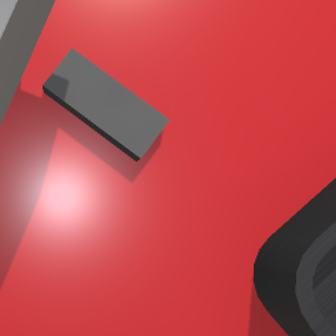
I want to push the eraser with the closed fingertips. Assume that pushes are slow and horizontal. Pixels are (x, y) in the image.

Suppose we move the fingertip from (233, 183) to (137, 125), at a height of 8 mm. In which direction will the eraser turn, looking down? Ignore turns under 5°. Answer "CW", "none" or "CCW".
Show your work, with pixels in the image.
In the image, it goes mostly left.
The center of mass is at (104, 105).
The push's line passes through the center of mass.
Pushing left, through the center of mass, slides it with almost no turn.
Answer: none
